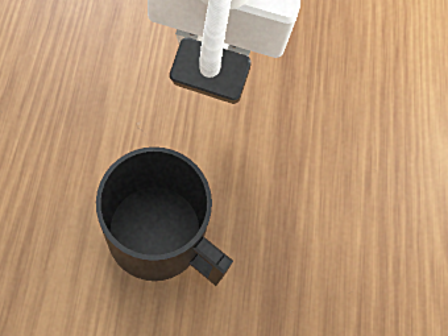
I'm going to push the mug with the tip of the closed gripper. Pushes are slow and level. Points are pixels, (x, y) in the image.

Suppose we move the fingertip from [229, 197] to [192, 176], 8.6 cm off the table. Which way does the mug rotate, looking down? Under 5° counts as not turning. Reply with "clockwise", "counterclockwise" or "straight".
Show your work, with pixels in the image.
In the image, it goes mostly left.
The center of mass is at [160, 224]. Projected to the push's height, it's at [160, 210].
The push's line passes above the center of mass.
Pushing left, above the center of mass, turns it counterclockwise.
Answer: counterclockwise
